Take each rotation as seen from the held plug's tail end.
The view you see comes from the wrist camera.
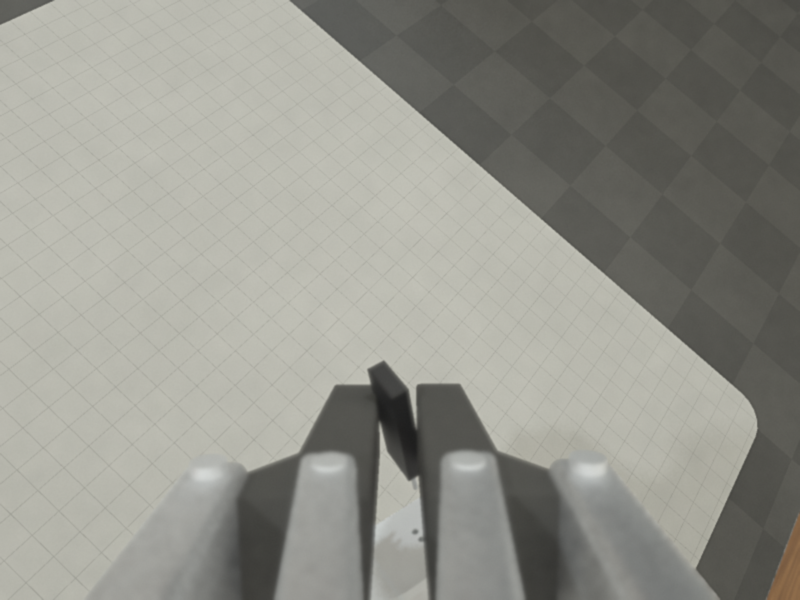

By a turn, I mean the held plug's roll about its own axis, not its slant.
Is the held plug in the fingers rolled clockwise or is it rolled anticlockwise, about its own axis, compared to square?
anticlockwise
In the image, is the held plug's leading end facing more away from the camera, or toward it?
away
